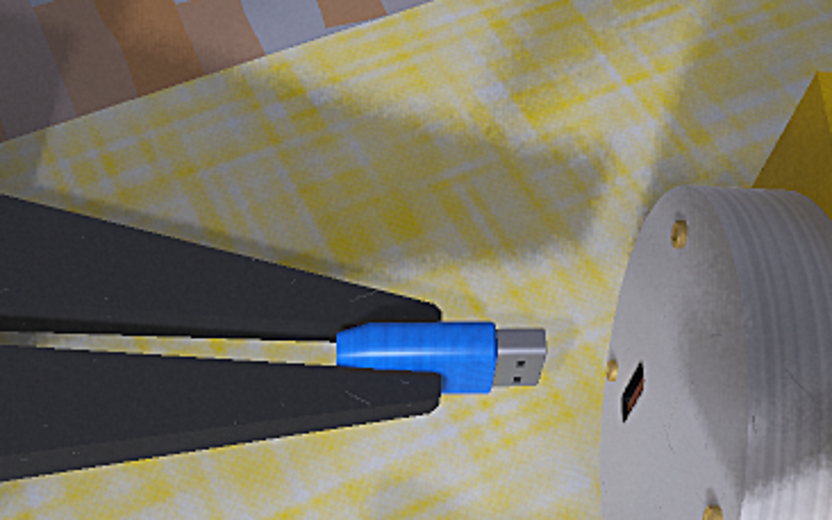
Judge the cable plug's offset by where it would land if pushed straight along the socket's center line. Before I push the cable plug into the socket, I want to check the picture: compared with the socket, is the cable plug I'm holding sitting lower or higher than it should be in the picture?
higher
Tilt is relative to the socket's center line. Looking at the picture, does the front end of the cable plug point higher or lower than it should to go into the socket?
higher
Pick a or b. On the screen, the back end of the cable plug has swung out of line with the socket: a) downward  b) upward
a
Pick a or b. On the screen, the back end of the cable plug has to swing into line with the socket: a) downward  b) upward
b
